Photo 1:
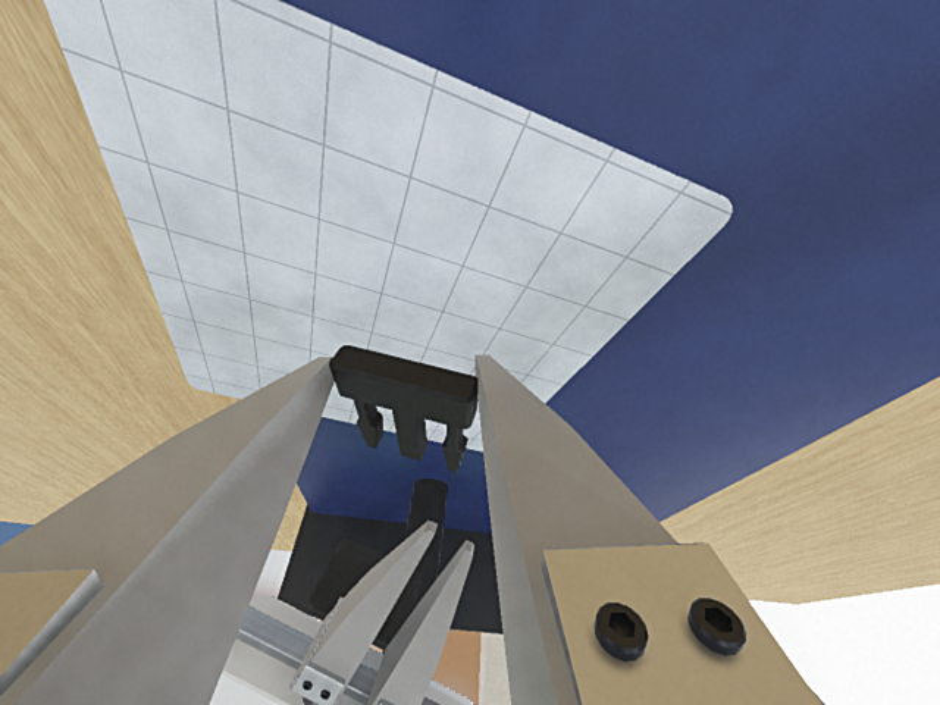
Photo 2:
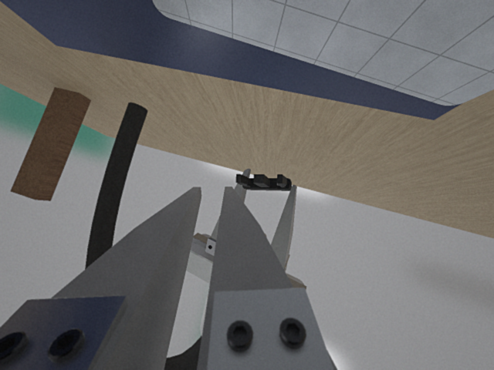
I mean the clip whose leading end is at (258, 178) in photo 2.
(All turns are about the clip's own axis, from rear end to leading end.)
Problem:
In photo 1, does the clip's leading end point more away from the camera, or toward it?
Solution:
Away
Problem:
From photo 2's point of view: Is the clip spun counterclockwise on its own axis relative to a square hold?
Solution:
Yes
